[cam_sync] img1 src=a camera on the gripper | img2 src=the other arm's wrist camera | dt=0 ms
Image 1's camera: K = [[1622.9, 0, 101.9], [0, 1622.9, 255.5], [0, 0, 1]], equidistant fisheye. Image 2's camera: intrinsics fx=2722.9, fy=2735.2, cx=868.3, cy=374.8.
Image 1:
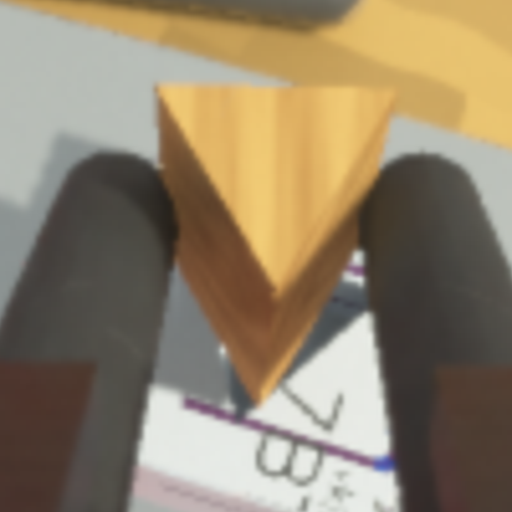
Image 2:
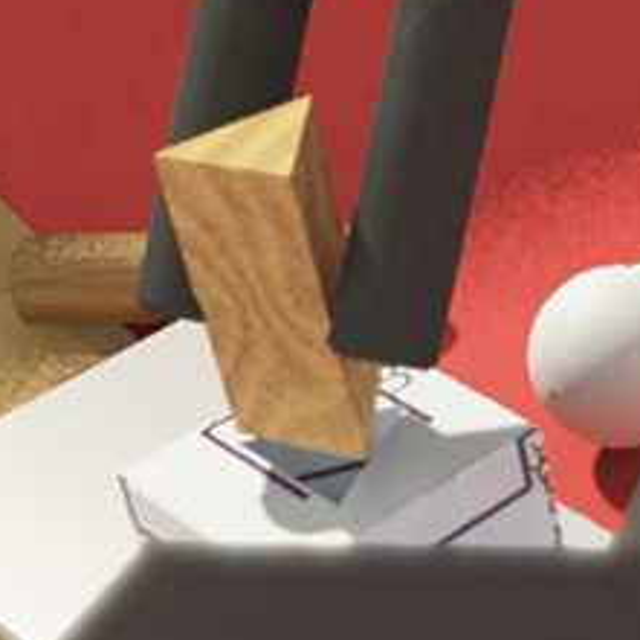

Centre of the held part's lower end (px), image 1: (261, 302)
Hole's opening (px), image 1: (274, 315)
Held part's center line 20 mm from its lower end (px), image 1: (269, 222)
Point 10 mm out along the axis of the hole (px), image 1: (275, 278)
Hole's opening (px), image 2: (327, 450)
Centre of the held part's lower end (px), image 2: (329, 420)
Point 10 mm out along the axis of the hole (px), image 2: (307, 373)
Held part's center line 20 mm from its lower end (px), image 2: (284, 260)
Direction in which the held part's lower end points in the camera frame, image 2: [0.12, 0.83, 0.54]
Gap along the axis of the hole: 4 mm
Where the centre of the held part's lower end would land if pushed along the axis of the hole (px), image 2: (336, 451)
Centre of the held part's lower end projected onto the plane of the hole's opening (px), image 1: (261, 316)
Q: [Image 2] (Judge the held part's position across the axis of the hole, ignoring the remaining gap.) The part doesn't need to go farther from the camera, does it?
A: Yes, it does.
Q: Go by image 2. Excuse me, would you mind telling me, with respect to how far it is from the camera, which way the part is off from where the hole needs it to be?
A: Too near the camera
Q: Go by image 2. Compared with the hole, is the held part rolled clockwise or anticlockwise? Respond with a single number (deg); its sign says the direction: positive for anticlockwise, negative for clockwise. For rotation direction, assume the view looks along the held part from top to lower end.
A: +18
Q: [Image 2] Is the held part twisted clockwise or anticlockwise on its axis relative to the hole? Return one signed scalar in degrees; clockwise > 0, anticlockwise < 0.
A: -18
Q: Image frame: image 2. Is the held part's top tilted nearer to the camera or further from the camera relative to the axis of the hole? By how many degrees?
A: 2° further
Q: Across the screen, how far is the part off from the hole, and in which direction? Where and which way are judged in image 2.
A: 1 mm to the right
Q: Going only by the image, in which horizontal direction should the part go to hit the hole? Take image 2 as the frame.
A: Leftward
